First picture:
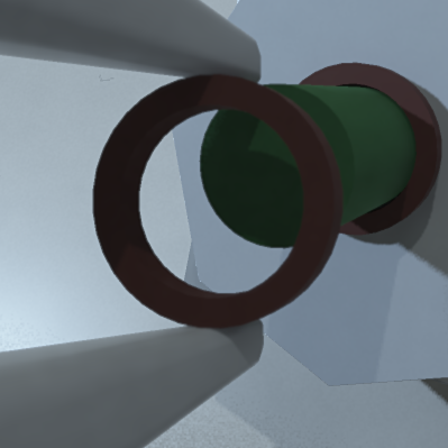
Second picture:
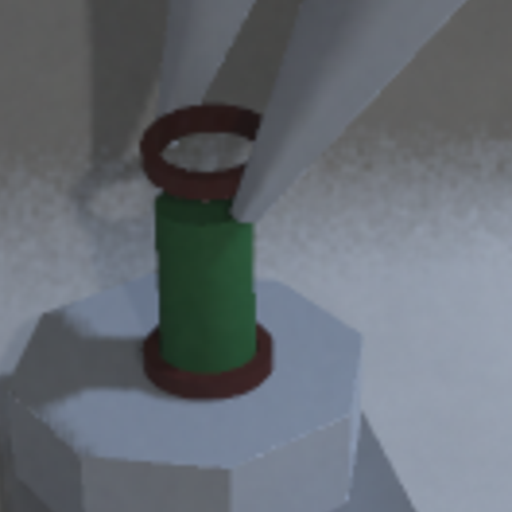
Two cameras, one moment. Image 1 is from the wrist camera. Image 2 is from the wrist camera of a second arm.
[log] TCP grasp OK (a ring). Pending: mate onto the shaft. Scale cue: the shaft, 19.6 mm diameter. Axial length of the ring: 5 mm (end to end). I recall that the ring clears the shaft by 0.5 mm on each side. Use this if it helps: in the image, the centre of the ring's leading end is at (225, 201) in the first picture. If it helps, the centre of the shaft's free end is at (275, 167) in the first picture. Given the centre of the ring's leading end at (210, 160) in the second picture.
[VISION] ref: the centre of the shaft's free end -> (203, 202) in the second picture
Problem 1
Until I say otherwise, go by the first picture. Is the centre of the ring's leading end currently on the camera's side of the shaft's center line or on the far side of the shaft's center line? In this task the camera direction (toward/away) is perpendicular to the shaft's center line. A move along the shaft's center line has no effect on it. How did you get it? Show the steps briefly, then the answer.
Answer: The first picture: leading end at (225, 201), shaft at (275, 167)
The second picture: leading end at (210, 160), shaft at (203, 202)
Let g be the gap along the axis, d the offset away from the first picture's camera, and s the offset downward in the first picture
s ≈ 2.4 mm
In the first picture it looks 6.3 mm out along the axis: 0.37 g + 0.93 d - 0.03 s = 6.3
In the second picture it looks 8.0 mm out along the axis: 0.89 g + 0.29 d + 0.35 s = 8.0
Solving: g = 6.7 mm, d = 4.2 mm
Answer: far side
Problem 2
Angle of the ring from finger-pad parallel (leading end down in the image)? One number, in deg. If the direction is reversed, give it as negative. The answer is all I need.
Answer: 0
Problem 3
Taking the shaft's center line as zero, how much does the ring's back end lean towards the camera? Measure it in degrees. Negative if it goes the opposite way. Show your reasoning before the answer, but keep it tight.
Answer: Leading end at (225, 201)
10 mm back along its center line: (190, 201)
If it were straight, that would be at (183, 213)
The difference has a component of 9.6 px towards the camera
At about 8.97 px/mm, that's 9.6 / 8.97 = 1.1 mm
Its back end leans asin(1.1 / 10) = 6° that way, so its leading end points away from the camera
Answer: 6
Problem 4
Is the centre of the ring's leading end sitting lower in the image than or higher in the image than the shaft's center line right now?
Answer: lower
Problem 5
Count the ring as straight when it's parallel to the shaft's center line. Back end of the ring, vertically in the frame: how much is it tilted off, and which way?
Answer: 6°, up
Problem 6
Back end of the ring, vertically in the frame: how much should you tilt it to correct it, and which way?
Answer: 6°, down
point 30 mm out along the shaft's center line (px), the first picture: (143, 196)
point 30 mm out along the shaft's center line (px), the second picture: (198, 59)
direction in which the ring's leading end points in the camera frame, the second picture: [0.11, 0.78, 0.62]
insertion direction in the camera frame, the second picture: [0.08, 0.86, 0.50]
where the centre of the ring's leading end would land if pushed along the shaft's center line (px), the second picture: (211, 191)
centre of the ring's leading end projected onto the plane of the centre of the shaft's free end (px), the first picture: (248, 194)
